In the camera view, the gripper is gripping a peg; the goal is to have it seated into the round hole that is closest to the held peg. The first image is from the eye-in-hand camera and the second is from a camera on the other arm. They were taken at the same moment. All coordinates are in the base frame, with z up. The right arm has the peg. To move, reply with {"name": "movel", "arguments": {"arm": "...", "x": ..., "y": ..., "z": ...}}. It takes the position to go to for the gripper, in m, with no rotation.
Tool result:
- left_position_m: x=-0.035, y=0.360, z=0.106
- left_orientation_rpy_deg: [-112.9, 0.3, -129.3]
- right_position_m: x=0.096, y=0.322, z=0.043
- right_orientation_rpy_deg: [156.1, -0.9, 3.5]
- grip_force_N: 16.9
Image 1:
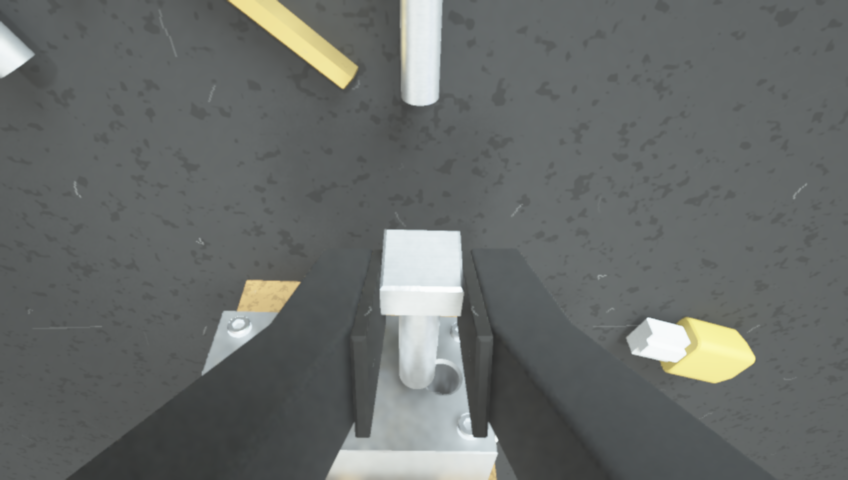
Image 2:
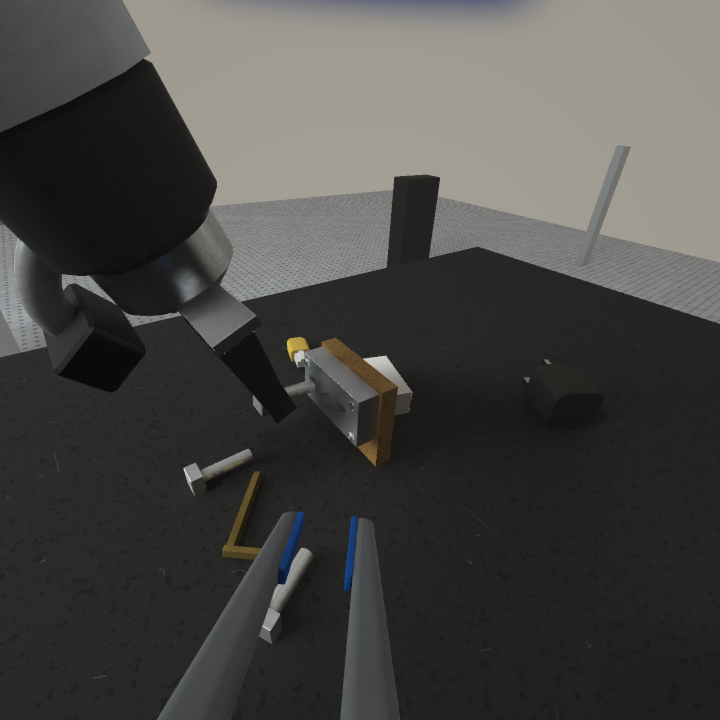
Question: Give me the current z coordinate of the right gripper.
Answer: 0.043
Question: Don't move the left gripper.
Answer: {"name": "movel", "arguments": {"arm": "left", "x": -0.035, "y": 0.360, "z": 0.106}}
